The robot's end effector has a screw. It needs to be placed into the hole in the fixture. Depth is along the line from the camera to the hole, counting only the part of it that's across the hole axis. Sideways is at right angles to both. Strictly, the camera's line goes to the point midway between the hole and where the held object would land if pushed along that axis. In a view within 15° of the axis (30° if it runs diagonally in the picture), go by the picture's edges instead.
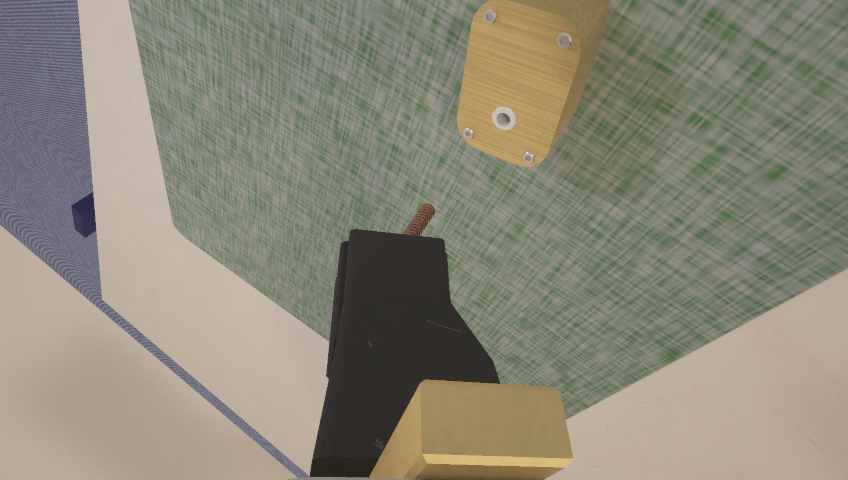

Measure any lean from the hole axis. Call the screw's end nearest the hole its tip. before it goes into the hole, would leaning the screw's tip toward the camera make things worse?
no
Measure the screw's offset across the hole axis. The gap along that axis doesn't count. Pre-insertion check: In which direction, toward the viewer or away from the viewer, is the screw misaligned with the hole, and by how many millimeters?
Toward the viewer, 3.2 mm
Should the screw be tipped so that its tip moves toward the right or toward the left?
Its tip should move toward the right.
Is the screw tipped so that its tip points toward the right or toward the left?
Its tip points toward the left.
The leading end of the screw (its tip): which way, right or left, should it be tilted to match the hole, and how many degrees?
Right, 4°
